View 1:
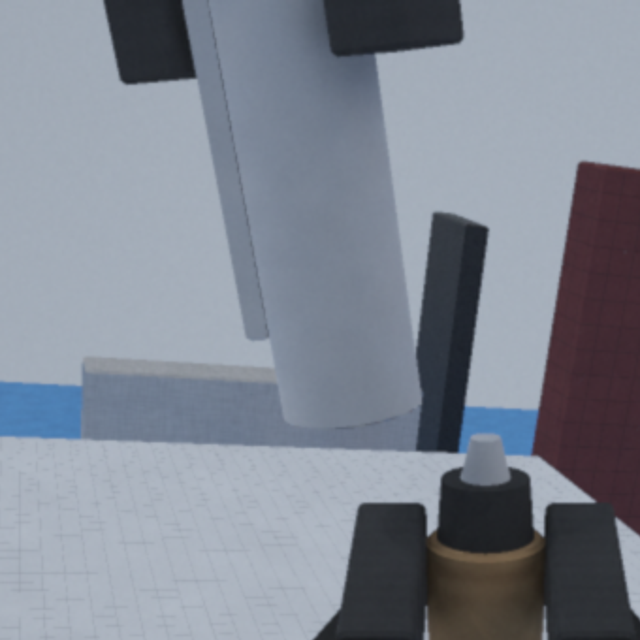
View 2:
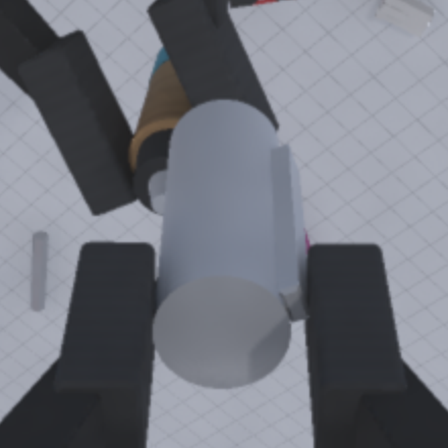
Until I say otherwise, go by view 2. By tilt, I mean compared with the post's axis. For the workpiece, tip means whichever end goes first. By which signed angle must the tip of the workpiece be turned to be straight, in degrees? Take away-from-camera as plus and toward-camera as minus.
-4.7°
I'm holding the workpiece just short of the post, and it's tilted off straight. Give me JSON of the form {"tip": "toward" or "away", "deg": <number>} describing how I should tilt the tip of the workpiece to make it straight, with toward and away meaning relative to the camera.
{"tip": "toward", "deg": 4.7}
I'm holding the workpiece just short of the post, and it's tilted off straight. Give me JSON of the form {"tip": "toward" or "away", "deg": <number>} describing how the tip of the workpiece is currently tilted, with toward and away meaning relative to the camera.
{"tip": "away", "deg": 4.7}
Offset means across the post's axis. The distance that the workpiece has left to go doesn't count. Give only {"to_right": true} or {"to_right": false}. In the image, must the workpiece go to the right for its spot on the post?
{"to_right": false}
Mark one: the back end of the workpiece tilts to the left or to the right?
right
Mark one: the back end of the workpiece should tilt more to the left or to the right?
left
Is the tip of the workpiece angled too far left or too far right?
Too far left
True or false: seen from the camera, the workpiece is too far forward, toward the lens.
True
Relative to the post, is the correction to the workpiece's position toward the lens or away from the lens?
Away from the lens
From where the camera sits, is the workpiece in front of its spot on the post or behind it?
in front
